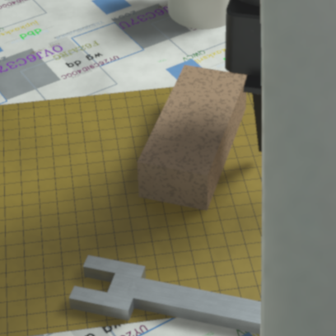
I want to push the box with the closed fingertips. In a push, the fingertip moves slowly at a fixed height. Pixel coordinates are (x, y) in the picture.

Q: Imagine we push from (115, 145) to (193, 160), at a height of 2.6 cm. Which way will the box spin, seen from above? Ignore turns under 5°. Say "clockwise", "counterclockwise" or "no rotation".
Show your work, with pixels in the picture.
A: In the picture, it goes mostly right.
The center of mass is at (195, 133).
The push's line passes below the center of mass.
Pushing right, below the center of mass, turns it counterclockwise.
Answer: counterclockwise
